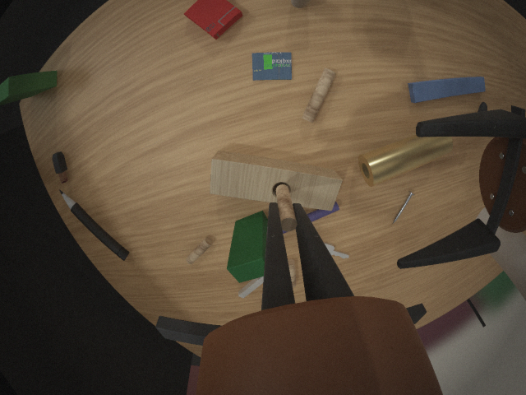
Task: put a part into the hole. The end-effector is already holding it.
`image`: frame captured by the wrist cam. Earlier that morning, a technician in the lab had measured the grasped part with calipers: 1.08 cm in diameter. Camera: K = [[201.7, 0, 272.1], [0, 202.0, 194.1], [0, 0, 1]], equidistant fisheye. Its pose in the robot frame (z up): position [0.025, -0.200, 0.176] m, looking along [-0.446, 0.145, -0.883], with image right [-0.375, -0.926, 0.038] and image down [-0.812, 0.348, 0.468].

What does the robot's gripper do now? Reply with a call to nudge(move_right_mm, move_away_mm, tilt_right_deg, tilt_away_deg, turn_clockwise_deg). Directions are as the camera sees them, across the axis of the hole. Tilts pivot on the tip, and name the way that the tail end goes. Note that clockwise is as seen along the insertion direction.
nudge(-0.9, 0.6, 0, 0, 0)
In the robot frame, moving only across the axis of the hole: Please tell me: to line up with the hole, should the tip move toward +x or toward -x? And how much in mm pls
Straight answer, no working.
-x, 0.4 mm
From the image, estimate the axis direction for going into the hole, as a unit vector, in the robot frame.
[0.00, 0.00, -1.00]
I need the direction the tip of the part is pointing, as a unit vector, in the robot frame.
[0.00, 0.00, -1.00]
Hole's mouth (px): (281, 190)
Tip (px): (282, 190)
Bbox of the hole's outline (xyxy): [272, 182, 289, 197]
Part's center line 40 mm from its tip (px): (287, 217)
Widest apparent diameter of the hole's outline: 17 px
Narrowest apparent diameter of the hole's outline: 15 px
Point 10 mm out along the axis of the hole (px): (282, 196)
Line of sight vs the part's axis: 27 deg
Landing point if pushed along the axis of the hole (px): (282, 189)
